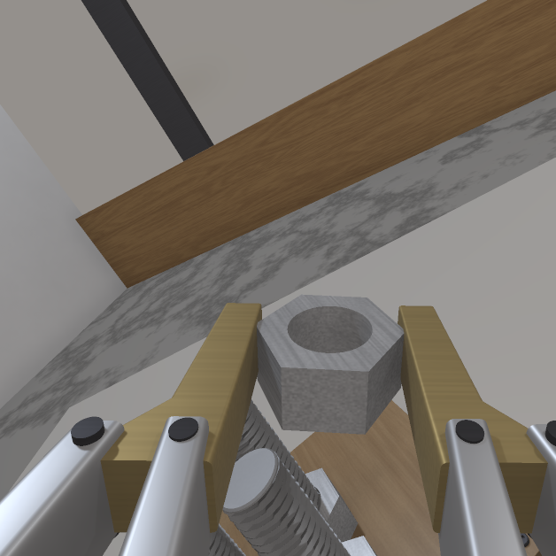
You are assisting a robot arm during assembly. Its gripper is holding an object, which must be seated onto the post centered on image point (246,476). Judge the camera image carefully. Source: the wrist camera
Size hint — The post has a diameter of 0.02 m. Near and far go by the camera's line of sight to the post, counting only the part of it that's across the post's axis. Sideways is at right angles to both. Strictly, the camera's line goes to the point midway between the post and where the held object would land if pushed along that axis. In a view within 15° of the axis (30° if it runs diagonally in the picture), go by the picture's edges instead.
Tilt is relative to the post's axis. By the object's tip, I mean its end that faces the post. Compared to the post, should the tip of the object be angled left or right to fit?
Right.
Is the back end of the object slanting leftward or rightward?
It slants rightward.
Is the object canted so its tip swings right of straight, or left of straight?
Left
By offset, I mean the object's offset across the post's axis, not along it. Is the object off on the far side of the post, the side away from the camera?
No
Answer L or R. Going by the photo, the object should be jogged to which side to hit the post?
L
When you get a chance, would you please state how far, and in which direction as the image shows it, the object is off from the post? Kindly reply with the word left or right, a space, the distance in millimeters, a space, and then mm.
right 30 mm
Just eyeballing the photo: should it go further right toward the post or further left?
It should go further left.
